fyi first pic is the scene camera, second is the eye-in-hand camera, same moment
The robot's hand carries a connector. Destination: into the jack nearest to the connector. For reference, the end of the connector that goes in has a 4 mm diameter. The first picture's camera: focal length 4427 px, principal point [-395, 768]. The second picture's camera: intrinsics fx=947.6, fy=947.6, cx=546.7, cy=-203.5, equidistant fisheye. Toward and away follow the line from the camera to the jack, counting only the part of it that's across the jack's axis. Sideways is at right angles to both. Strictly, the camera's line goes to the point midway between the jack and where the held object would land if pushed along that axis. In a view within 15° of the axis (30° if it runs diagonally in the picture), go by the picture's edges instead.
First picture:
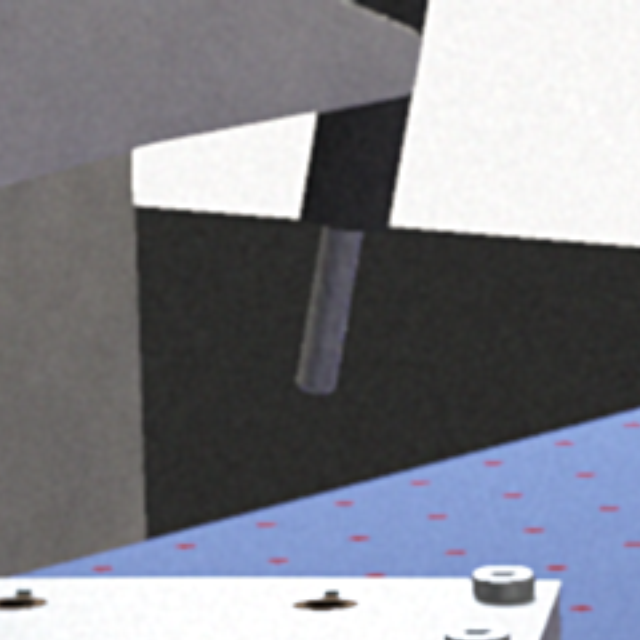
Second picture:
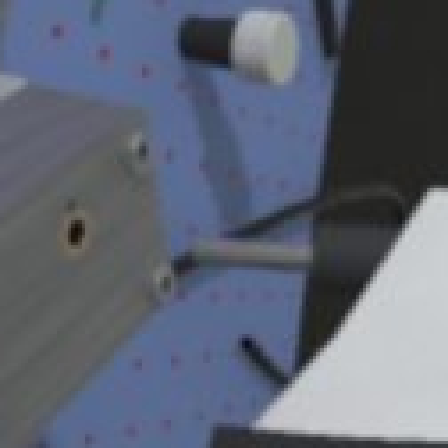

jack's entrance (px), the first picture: [325, 604]
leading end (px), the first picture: [314, 390]
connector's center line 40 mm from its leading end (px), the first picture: [380, 12]
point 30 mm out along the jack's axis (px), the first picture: [318, 324]
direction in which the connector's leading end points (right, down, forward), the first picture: [-0.12, 0.95, 0.29]
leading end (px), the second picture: [195, 249]
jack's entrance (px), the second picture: [76, 233]
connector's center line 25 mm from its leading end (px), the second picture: [372, 261]
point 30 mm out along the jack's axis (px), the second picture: [250, 277]
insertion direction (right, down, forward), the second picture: [-0.98, -0.02, 0.17]
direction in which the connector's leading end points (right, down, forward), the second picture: [-1.00, 0.02, -0.01]
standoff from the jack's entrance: 22.4 mm
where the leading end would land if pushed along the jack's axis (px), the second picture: [67, 216]
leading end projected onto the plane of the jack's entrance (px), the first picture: [319, 597]
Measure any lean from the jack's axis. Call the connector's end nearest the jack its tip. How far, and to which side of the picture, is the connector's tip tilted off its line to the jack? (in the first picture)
11° to the left
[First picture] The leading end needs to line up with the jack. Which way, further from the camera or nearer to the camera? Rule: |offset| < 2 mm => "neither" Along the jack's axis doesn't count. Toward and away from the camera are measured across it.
nearer
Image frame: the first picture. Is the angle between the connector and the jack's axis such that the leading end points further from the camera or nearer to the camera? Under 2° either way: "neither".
neither
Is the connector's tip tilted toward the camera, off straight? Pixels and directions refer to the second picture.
Yes.
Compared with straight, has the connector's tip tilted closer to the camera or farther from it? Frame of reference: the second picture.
Closer to the camera.
